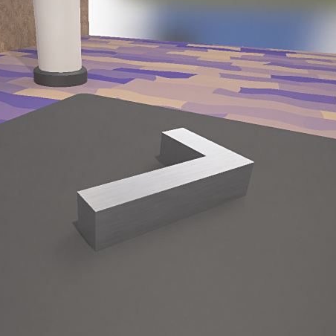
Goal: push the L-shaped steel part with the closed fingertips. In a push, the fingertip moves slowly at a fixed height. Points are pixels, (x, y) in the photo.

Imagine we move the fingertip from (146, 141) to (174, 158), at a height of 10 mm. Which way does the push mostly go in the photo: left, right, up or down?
right

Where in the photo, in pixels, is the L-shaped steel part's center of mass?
(178, 181)

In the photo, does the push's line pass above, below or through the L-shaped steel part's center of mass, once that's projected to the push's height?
Above it

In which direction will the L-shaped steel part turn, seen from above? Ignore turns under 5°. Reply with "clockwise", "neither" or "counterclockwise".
clockwise
